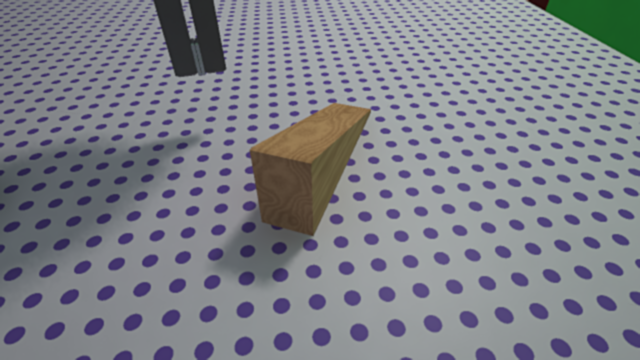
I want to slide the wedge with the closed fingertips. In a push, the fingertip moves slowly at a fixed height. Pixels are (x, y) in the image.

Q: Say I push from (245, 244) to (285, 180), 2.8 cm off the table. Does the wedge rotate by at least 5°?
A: No
